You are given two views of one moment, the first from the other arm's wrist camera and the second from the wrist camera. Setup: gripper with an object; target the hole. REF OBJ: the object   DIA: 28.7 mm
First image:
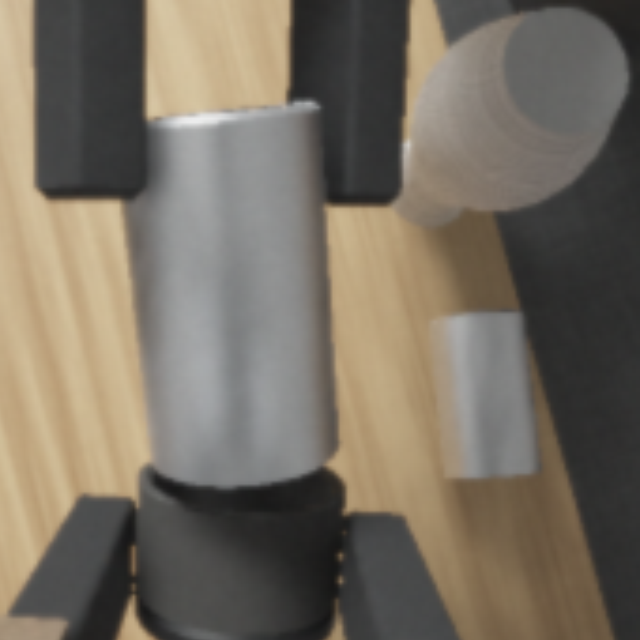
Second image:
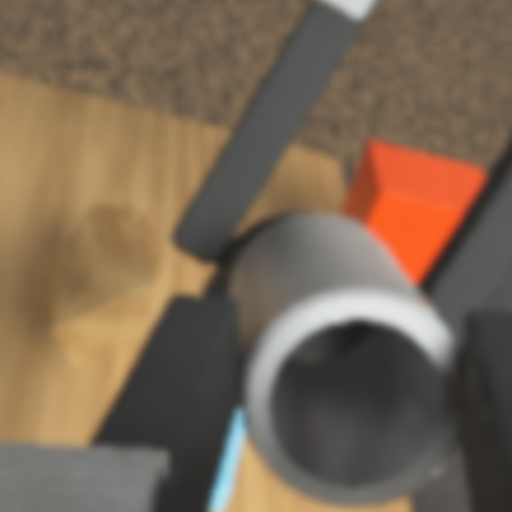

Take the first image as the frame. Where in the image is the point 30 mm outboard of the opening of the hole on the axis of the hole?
(251,294)
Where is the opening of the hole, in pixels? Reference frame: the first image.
(241,476)
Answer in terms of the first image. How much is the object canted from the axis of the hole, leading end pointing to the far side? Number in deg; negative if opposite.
4
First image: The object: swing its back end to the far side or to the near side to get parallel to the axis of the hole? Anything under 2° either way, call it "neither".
Far side
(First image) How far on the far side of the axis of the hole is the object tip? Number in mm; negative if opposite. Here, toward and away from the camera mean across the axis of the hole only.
-9.6
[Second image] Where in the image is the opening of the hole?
(289,332)
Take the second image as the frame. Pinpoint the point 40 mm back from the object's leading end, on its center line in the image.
(346,378)
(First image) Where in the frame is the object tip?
(244,448)
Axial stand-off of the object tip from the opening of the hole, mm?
7.9 mm
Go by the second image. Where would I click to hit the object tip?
(315,298)
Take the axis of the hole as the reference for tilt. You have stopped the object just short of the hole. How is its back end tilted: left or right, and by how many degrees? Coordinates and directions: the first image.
Left, 8°
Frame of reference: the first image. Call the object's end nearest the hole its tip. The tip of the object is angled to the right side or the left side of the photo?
It is angled to the right side.
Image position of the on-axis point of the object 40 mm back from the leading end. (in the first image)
(220,180)
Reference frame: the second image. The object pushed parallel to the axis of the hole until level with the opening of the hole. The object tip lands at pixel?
(317,286)
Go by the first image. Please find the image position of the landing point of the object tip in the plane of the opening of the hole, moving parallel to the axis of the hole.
(241,497)
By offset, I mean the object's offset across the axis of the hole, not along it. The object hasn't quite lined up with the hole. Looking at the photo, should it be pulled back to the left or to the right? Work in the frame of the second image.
It should be pulled back to the left.
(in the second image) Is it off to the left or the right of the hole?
right
